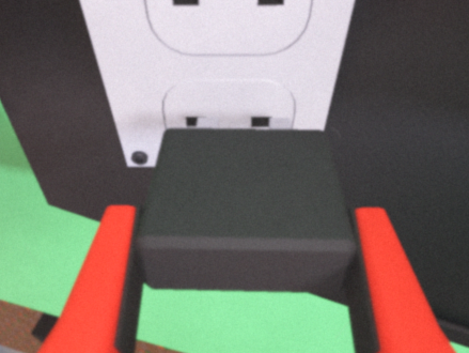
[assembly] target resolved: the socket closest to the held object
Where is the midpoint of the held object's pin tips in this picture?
(243, 122)
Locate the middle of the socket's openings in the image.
(228, 121)
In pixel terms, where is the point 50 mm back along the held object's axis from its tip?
(244, 240)
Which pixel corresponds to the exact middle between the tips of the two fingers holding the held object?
(244, 220)
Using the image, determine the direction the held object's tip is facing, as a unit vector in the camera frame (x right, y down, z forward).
[0.03, -0.66, 0.75]
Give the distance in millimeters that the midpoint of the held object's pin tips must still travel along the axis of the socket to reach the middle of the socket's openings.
8 mm
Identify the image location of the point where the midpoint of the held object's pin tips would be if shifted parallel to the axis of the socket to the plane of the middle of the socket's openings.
(243, 103)
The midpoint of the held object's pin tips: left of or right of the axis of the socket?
Right
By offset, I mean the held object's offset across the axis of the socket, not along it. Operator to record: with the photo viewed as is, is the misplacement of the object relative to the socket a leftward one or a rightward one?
Rightward
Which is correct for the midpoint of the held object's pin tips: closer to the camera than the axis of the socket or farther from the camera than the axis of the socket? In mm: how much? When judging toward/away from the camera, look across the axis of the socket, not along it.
Closer, 8 mm
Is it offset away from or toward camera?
Toward
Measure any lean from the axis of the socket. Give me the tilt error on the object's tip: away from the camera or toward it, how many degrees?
Away from the camera, 12°
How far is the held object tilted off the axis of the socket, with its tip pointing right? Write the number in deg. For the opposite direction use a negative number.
1
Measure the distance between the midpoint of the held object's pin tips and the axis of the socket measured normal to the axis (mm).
9 mm
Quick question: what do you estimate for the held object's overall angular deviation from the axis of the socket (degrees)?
12 degrees
